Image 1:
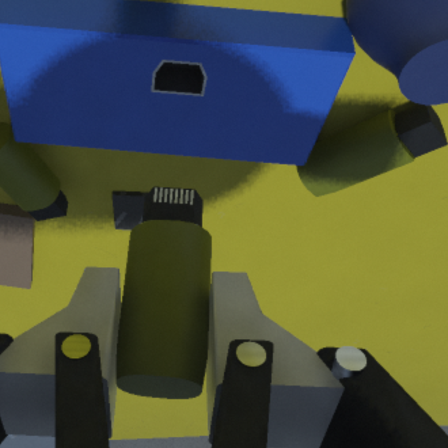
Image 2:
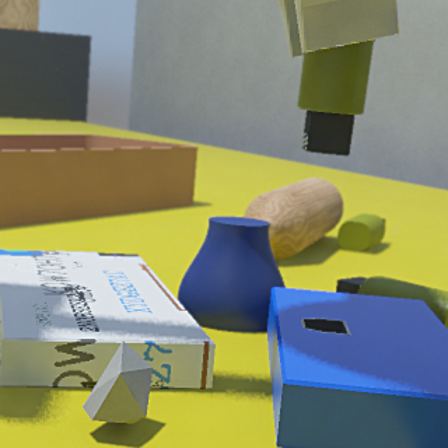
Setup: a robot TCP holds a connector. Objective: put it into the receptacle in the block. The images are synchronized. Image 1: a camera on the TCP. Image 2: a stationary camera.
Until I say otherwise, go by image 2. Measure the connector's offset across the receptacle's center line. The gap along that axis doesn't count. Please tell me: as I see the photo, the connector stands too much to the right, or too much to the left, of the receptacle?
Too much to the left

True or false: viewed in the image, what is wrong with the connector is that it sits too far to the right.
False

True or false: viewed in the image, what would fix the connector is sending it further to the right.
True

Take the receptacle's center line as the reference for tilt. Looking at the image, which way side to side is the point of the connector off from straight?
Left

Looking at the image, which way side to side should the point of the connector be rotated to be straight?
Right
